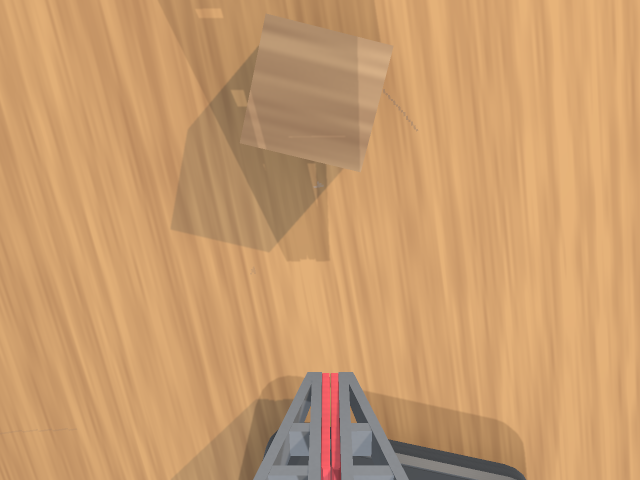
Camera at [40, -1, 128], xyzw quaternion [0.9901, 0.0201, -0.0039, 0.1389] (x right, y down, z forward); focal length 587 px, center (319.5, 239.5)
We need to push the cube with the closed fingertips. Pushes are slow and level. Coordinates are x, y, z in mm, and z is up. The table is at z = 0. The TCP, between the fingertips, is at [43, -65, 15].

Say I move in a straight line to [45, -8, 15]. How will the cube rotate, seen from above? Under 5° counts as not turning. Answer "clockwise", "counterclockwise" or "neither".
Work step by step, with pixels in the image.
The push goes from [330, 380] to [353, 111].
In the image, it goes mostly up.
The center of mass is at [316, 93].
The push's line passes right of the center of mass.
Pushing up, right of the center of mass, turns it counterclockwise.
Answer: counterclockwise

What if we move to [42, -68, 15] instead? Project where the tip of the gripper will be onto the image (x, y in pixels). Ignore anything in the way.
[323, 393]

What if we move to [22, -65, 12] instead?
[231, 370]

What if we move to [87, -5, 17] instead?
[579, 103]

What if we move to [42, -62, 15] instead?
[323, 368]

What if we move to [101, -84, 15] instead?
[582, 469]
